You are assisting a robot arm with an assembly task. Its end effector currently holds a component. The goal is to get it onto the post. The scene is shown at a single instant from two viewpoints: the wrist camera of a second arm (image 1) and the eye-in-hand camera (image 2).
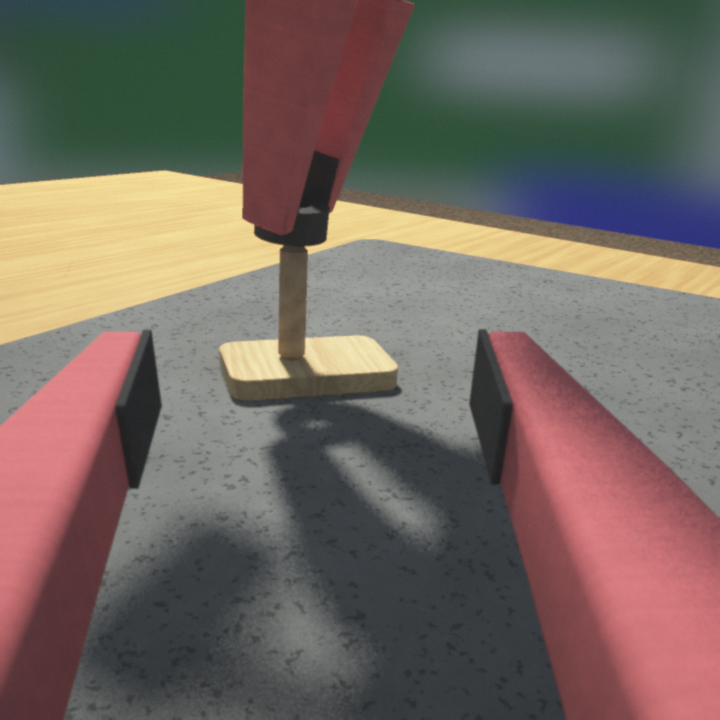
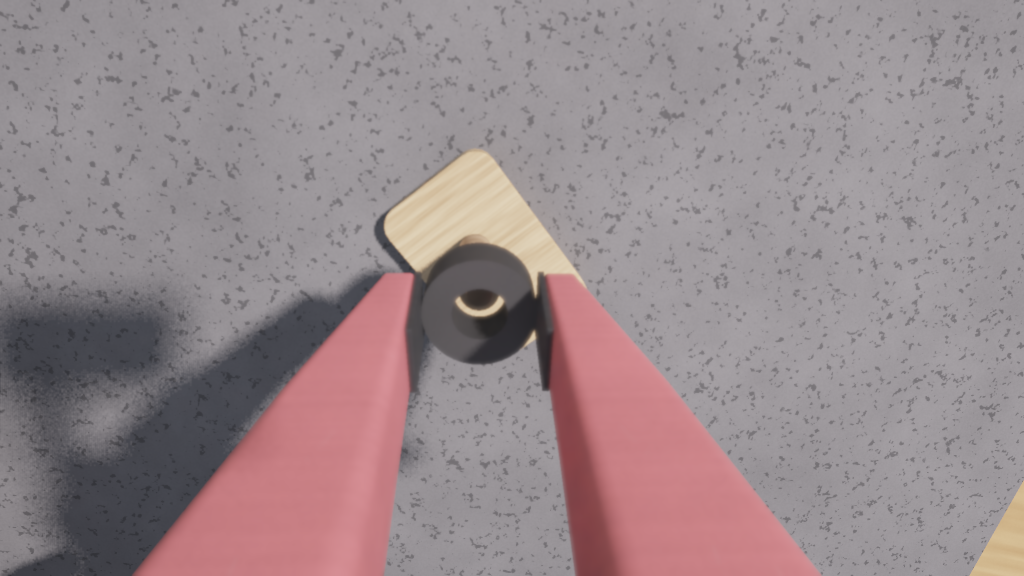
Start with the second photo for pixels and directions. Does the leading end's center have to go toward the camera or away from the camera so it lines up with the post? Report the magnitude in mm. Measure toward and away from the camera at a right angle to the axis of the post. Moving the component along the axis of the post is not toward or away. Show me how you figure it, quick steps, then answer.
The second photo: leading end at (479, 292), post at (479, 294)
The first photo: leading end at (290, 236), post at (293, 244)
Let g be the gap along the axis, d the offset away from the second photo's camera, and s the offset to the right in the second photo
s ≈ 0.1 mm
In the second photo it looks -0.4 mm out along the axis: 0.34 g + 0.94 d = -0.4
In the first photo it looks 3.2 mm out along the axis: 0.98 g - 0.07 d + 0.2 s = 3.2
Solving: g = 3.1 mm, d = -1.6 mm
Answer: 1.6 mm away

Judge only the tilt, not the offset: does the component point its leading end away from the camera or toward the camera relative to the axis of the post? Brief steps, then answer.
If it were straight, the component would be seen about 20° from end-on
It's seen about 24° from end-on
Its back end leans 24 - 20 = 4° away from the camera, so its leading end points toward the camera
Answer: toward

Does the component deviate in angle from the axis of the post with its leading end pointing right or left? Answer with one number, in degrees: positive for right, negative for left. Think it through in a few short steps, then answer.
Leading end at (479, 292)
10 mm back along its center line: (479, 309)
If it were straight, that would be at (481, 306)
The difference has a component of 1.6 px left
At about 4.09 px/mm, that's 1.6 / 4.09 = 0.4 mm
Its back end leans asin(0.4 / 10) = 2° that way, so its leading end points right
Answer: 2
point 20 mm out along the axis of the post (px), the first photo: (295, 192)
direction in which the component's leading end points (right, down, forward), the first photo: [-0.11, 0.91, 0.40]
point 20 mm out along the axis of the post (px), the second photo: (482, 323)
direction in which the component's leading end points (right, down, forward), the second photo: [-0.05, -0.40, 0.91]
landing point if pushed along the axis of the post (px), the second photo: (479, 288)
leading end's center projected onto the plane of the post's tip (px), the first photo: (290, 244)
